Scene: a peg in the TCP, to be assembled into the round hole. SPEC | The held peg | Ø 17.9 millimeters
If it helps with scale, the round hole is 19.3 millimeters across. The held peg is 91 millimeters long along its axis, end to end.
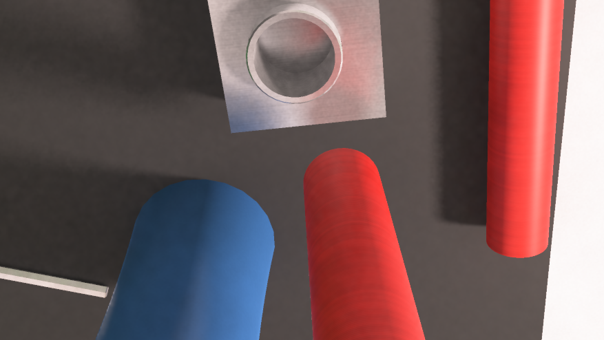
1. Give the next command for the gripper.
Swing the peg's rear end 2° to the left, pivoting on its tip. Move the peg 10.1 mm to the left and 25.7 mm toward the viewer. Then push it straight in.
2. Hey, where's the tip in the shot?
(341, 182)
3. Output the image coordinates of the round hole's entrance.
(294, 58)
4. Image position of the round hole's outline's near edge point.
(292, 18)
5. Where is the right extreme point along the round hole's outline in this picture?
(335, 57)
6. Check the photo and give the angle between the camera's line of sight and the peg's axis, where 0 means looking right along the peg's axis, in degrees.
28
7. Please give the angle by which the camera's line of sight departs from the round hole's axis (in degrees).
18
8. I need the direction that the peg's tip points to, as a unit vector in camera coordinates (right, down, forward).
[-0.04, -0.47, 0.88]
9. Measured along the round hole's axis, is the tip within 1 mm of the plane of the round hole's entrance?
No
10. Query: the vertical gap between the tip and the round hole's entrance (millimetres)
14.8
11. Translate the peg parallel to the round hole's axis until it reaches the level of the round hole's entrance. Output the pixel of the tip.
(339, 155)
